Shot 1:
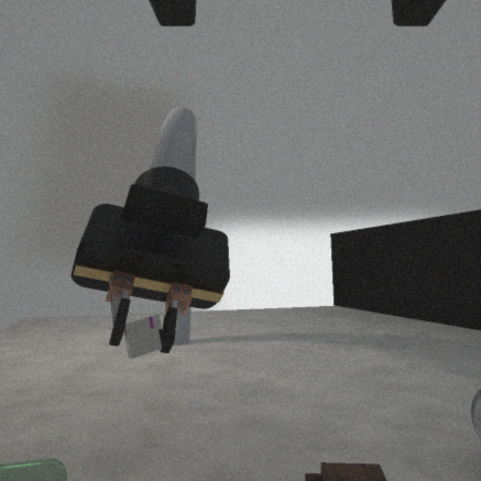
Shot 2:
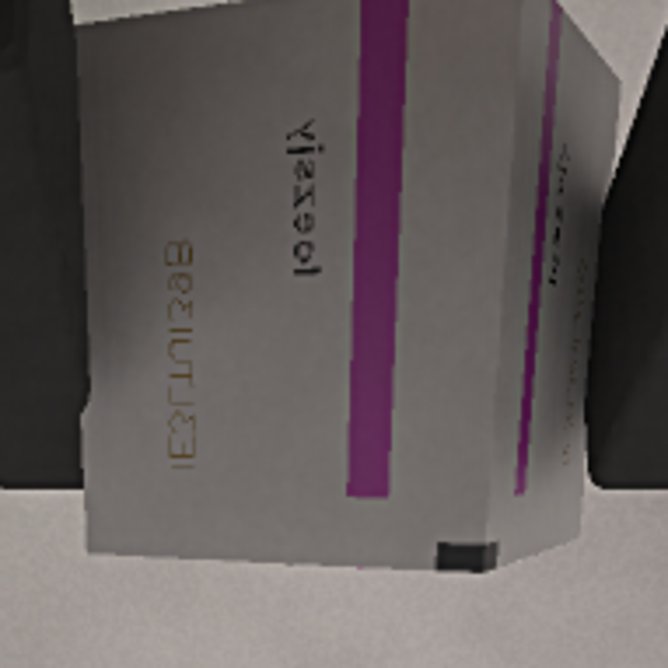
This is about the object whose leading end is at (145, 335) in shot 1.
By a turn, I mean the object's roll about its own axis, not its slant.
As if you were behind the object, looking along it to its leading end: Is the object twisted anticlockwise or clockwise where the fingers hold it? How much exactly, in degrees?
25 degrees clockwise
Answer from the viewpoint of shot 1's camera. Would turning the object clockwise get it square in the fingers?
Yes
